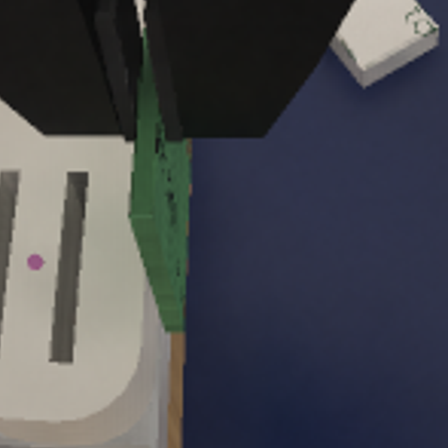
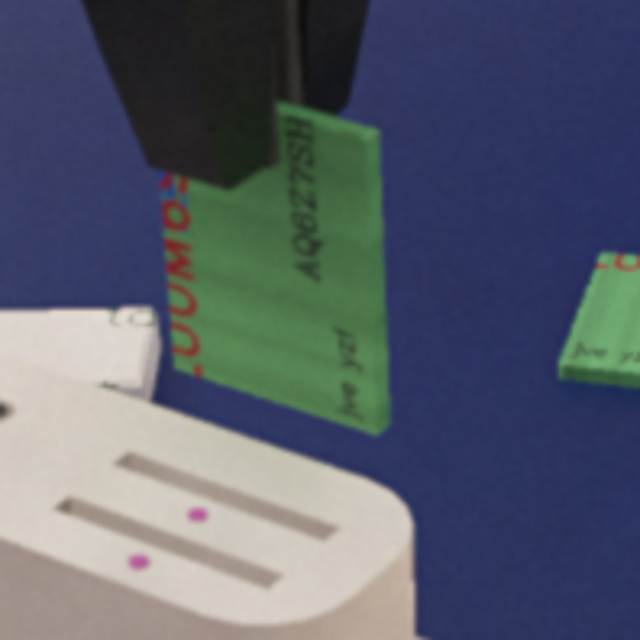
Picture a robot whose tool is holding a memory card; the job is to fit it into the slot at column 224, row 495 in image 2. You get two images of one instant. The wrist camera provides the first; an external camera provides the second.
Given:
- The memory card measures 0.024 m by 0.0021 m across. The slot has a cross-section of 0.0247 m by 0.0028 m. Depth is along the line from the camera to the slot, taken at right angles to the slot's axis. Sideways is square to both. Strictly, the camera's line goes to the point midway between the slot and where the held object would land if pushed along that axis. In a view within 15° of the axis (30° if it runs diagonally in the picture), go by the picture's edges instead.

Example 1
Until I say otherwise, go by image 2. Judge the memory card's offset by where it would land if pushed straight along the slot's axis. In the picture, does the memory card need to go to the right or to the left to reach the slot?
It needs to go to the left.

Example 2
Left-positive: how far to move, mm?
5.8 mm

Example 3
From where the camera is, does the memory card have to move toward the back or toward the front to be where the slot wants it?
front

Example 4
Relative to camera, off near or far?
Far

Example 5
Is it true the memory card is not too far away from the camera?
No
